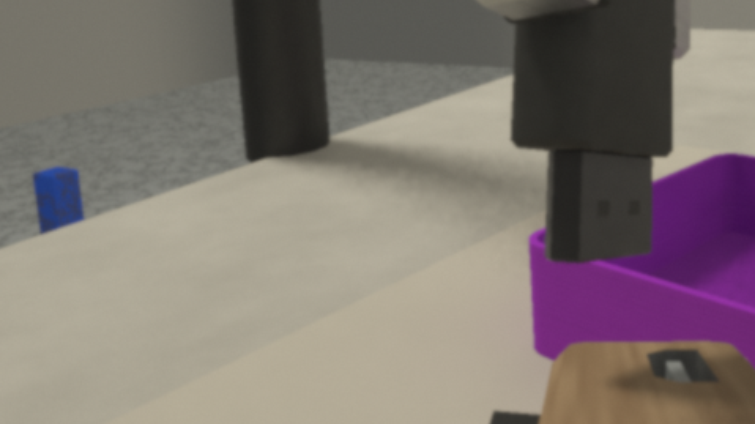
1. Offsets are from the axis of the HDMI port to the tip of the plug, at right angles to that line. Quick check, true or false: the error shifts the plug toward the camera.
True

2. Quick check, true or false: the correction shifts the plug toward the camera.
False

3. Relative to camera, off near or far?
Near

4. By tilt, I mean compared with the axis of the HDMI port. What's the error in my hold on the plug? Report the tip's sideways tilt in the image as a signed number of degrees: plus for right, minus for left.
-2°

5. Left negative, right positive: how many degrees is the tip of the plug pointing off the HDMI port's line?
-2°

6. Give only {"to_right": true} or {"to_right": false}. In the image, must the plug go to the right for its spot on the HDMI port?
{"to_right": true}

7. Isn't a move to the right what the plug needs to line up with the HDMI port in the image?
Yes

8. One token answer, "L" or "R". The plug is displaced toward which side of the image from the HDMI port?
L
